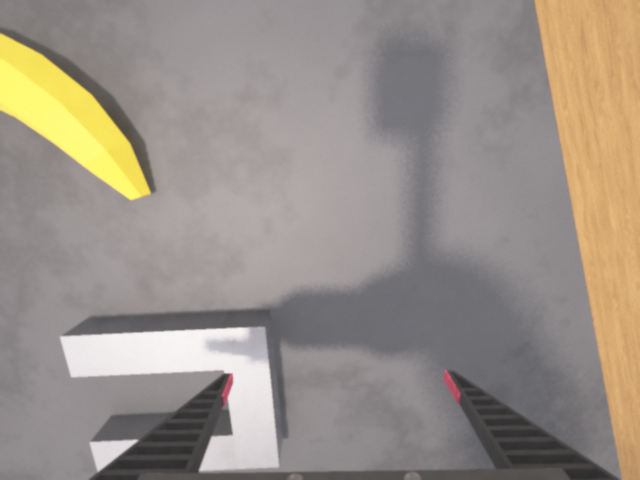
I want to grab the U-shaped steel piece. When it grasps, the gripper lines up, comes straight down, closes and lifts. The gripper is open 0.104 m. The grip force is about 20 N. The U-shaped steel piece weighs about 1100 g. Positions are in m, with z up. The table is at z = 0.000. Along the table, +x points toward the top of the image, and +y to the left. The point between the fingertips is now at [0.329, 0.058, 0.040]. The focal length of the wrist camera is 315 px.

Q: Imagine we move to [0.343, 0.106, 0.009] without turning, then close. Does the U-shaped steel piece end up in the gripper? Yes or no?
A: No
